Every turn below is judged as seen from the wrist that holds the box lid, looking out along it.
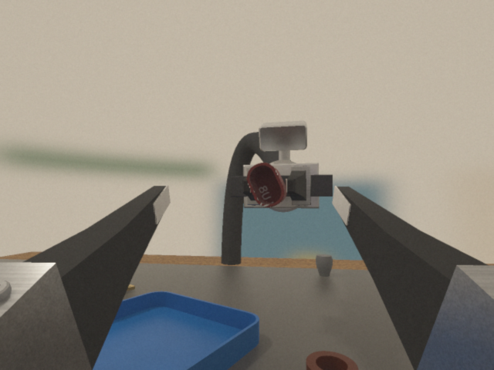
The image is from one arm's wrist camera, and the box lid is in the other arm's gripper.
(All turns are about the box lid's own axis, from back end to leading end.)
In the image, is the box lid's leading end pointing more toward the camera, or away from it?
toward

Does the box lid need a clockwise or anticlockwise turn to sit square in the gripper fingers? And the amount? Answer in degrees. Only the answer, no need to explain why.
24° anticlockwise
